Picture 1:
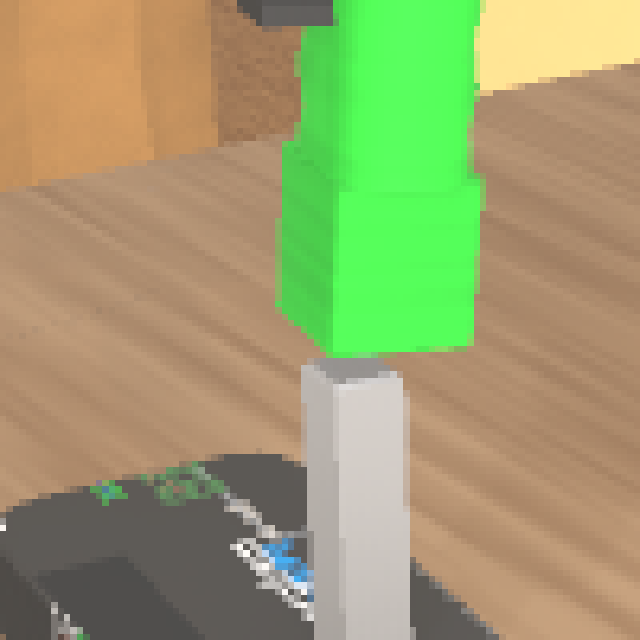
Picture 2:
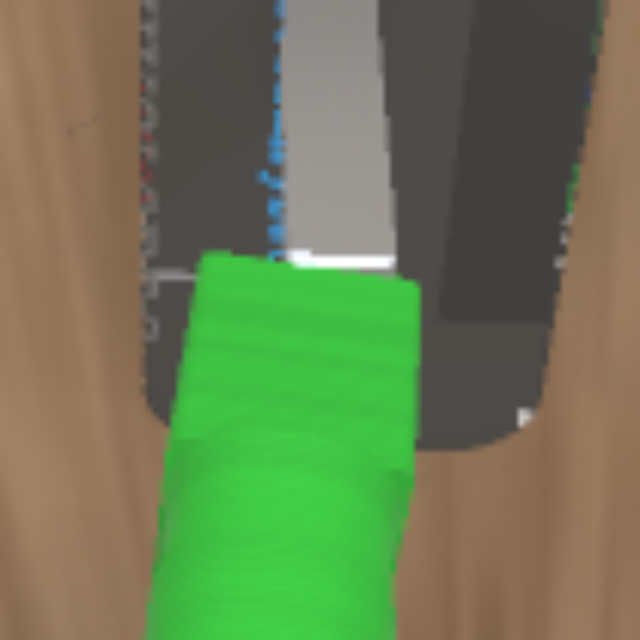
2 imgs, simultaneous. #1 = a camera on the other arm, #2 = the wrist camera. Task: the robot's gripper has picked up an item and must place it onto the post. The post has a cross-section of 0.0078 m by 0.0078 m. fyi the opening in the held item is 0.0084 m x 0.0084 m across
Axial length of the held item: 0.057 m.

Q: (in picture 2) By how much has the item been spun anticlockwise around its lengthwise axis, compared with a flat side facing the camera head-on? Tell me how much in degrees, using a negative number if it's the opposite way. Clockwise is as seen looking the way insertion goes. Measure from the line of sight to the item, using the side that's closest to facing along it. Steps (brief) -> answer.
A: Across its leading end, its midline runs from (192,326) to (408,357)
Square to the camera, that would run from (191,329) to (408,354)
So it's rolled about 2° clockwise
=> -2
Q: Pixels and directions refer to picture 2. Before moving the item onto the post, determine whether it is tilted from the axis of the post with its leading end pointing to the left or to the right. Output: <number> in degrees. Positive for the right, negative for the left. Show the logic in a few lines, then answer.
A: Leading end at (299,341)
20 mm back along its center line: (274,569)
If it were straight, that would be at (304,571)
The difference has a component of 29.9 px to the left
At about 15.82 px/mm, that's 29.9 / 15.82 = 1.9 mm
Its rear end leans asin(1.9 / 20) = 5° that way, so its leading end points to the right
=> 5
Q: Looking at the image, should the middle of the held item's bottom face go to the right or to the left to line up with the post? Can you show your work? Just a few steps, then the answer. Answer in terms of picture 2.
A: Leading end at (299,341), post at (340,300)
Gap along the axis ≈ 3.5 mm
Pushed straight on, it lands at (299,307)
Its miss has a component of 41.0 px to the left
Scale that way ≈ 13.74 px/mm
Offset = 41.0 / 13.74 = 3.0 mm
=> right
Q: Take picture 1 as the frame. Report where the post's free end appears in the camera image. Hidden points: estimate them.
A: (352,366)
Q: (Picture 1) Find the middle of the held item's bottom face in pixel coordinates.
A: (373,326)
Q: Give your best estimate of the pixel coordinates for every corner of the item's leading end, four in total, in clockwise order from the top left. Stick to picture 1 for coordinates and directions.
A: (273,306), (412,296), (475,347), (330,360)
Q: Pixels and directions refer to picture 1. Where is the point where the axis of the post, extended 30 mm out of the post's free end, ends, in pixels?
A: (340,77)
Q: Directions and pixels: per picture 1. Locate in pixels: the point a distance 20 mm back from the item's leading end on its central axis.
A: (384,134)
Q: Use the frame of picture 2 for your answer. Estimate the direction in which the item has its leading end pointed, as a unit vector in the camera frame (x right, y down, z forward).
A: [0.11, -0.58, 0.81]
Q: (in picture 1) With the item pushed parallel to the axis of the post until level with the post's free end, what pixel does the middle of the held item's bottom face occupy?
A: (374,358)
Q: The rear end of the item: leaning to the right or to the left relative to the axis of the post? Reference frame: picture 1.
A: right
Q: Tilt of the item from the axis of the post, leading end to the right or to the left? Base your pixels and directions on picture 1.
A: left
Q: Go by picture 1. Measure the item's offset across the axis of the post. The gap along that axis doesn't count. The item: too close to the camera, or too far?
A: Too far
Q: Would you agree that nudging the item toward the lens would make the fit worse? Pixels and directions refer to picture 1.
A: No
